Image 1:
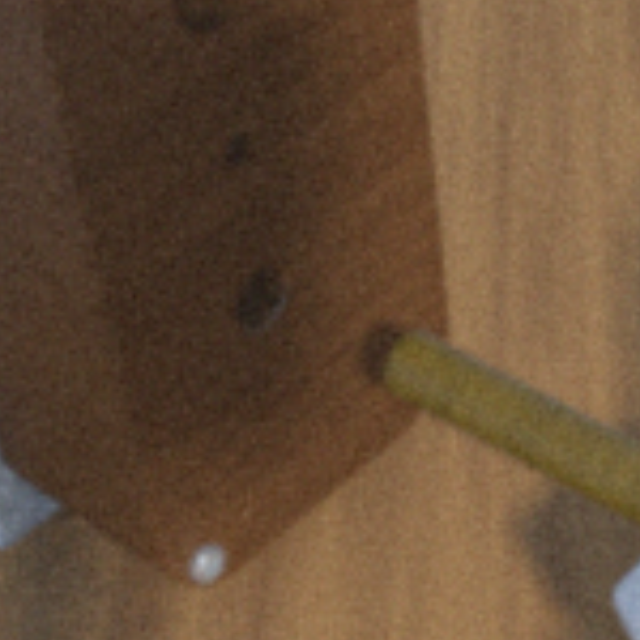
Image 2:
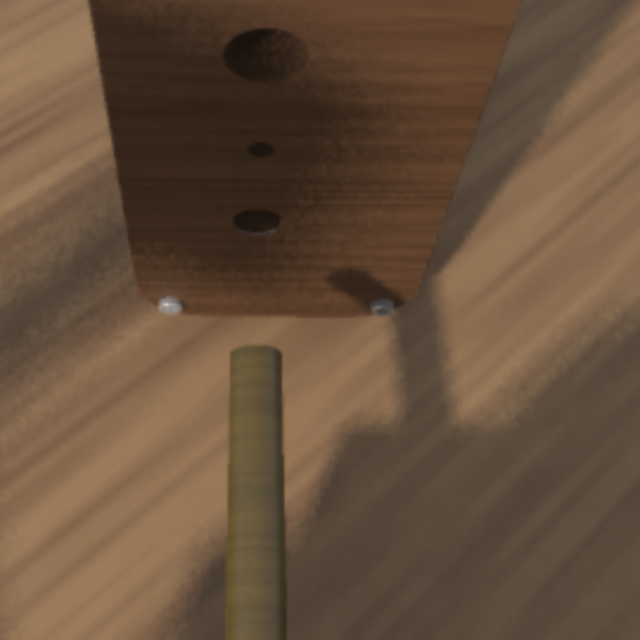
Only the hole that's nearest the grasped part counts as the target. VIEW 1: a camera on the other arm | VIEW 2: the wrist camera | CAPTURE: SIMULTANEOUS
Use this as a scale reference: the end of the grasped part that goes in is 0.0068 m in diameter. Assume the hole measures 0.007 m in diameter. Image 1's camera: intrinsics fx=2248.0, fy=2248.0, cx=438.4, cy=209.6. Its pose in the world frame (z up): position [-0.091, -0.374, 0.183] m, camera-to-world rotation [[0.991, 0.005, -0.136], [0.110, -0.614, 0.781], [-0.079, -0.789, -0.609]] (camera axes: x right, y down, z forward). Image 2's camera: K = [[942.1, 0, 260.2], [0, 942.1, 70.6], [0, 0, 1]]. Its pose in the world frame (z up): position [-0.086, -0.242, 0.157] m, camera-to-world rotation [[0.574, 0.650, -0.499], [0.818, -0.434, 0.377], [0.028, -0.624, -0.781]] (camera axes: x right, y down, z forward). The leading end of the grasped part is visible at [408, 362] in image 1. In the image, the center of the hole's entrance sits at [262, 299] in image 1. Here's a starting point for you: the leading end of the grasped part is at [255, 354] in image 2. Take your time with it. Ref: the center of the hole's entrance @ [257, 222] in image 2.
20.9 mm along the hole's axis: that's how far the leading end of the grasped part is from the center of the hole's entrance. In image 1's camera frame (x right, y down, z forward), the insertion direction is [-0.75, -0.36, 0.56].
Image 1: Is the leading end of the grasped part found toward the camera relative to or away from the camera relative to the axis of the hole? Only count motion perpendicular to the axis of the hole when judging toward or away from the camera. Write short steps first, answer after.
Image 1: tip at [408, 362], hole at [262, 299]
Image 2: tip at [255, 354], hole at [257, 222]
Let g be the gap along the axis, d the offset away from image 1's camera, and s the offset downward in image 1
s ≈ -1.3 mm
In image 1 it looks 15.5 mm out along the axis: 0.8 g + 0.6 d = 15.5
In image 2 it looks -0.2 mm across the axis (right is positive): 0.59 d - 0.8 s = -0.2
Solving: g = 21.0 mm, d = -2.1 mm
Answer: Toward
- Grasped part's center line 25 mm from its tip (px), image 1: [611, 469]
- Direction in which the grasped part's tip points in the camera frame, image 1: [-0.75, -0.35, 0.56]
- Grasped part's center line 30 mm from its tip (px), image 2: [256, 616]
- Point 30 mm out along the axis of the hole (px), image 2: [257, 431]
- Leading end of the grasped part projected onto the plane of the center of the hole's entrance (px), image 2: [256, 214]
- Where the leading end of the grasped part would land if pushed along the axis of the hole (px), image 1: [258, 282]
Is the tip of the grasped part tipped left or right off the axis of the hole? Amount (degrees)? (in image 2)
0°
